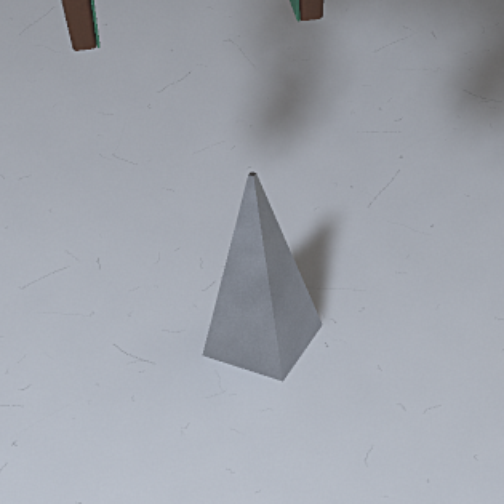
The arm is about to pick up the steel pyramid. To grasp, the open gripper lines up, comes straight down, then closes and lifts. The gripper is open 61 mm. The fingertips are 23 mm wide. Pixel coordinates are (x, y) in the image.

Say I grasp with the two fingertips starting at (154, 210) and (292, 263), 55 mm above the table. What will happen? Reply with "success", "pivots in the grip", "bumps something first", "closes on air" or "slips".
success
